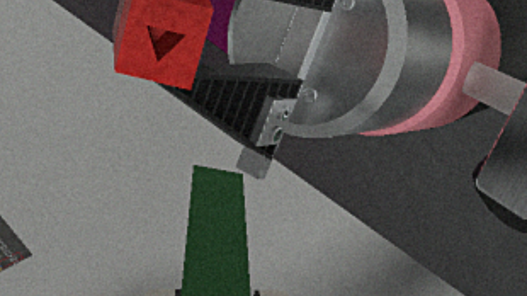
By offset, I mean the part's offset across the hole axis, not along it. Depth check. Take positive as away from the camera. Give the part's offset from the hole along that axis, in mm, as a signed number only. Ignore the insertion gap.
+7

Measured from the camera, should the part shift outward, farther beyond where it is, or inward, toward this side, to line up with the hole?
Inward

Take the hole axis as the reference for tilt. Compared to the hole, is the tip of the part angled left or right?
Right.

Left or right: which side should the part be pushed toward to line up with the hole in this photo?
left

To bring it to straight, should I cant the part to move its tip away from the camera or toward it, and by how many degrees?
Tip toward the camera, 8°

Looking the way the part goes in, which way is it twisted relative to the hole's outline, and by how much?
Counterclockwise, 5°

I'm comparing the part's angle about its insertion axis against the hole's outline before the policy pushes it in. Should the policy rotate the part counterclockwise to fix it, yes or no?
No.

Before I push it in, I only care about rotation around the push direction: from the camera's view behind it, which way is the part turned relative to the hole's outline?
Counterclockwise
